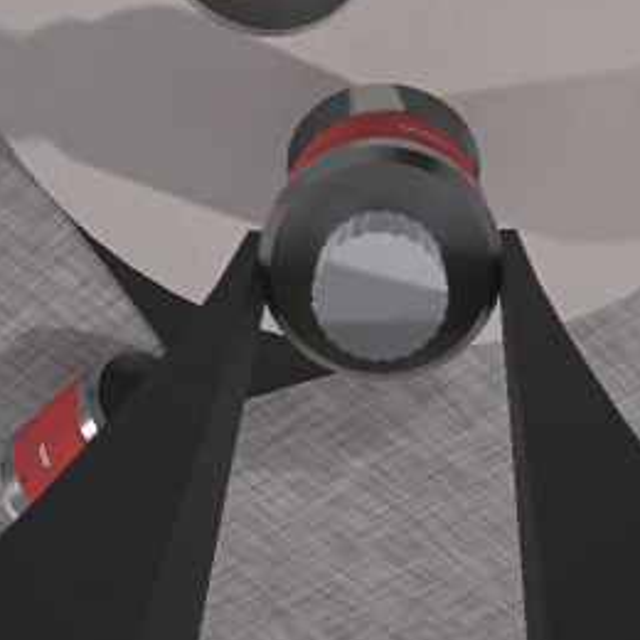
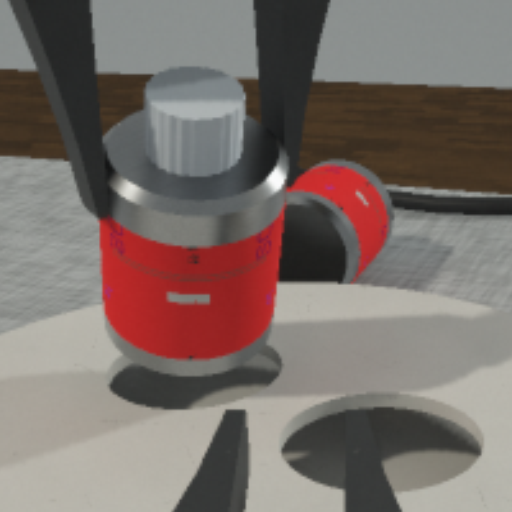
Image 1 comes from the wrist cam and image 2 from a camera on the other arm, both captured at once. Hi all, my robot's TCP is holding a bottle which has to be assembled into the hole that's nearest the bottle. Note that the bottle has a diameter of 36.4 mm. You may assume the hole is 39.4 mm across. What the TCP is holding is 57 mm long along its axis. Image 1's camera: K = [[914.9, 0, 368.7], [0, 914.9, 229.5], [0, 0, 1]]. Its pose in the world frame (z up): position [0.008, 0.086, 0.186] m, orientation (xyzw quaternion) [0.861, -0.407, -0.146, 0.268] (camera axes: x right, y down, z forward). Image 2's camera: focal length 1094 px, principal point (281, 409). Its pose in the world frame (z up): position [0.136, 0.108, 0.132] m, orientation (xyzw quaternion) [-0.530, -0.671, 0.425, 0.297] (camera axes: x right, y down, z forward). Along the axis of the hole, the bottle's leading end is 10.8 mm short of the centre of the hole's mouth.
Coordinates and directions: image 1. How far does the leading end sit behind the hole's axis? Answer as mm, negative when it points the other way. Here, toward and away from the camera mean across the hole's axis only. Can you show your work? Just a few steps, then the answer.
Image 1: leading end at (382, 202), hole at (383, 171)
Image 2: leading end at (188, 323), hole at (194, 368)
Let g be the gap along the axis, d the offset away from image 1's camera, and s the offset to the right in image 1
s ≈ 0.2 mm
In image 1 it looks 6.0 mm out along the axis: 0.53 g + 0.85 d = 6.0
In image 2 it looks 9.9 mm out along the axis: 0.91 g + 0.41 d - 0.11 s = 9.9
Solving: g = 10.7 mm, d = 0.4 mm
Final answer: 0.4
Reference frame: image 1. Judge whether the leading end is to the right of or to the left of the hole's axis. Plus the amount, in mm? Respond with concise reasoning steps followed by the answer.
Leading end at (382, 202), hole at (383, 171)
Gap along the axis ≈ 10.8 mm
Pushed straight in, it lands at (383, 172)
Its miss has a component of 0.8 px to the right
Scale that way ≈ 4.93 px/mm
Offset = 0.8 / 4.93 = 0.2 mm
Final answer: 0.2 mm right
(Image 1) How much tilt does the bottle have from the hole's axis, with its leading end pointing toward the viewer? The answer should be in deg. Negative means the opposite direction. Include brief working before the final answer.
Leading end at (382, 202)
50 mm back along its center line: (380, 282)
If it were straight, that would be at (375, 388)
The difference has a component of 91.4 px toward the viewer
At about 5.16 px/mm, that's 91.4 / 5.16 = 17.7 mm
Its back end leans asin(17.7 / 50) = 21° that way, so its leading end points away from the viewer
Final answer: -21
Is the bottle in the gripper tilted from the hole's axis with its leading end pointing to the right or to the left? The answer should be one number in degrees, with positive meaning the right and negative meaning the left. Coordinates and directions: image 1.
0
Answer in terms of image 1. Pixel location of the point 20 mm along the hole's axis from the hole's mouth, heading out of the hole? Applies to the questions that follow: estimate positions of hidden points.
(380, 228)
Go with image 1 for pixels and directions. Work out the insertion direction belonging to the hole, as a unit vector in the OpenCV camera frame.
[0.03, -0.58, 0.81]
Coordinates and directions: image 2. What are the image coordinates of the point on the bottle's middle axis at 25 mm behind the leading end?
(191, 232)
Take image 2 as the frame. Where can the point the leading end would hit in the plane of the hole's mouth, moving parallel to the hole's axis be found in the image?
(193, 368)
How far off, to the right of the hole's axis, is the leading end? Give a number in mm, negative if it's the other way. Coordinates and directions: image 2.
-0.2
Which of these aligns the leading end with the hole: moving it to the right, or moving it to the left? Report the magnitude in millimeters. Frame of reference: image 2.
0.2 mm right
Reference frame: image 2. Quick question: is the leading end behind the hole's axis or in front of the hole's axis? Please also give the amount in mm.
0.3 mm behind
